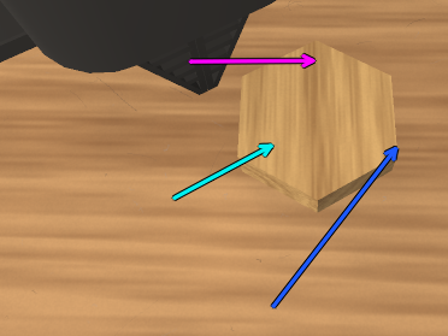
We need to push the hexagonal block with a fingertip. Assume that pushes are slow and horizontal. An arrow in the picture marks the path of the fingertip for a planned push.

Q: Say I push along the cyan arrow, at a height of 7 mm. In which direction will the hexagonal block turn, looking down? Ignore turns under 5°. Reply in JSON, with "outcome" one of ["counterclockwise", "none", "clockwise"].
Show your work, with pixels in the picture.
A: The push goes from [174, 197] to [271, 146].
In the picture, it goes mostly right.
The center of mass is at [316, 123].
The push's line passes through the center of mass.
Pushing right, through the center of mass, slides it with almost no turn.
Answer: {"outcome": "none"}
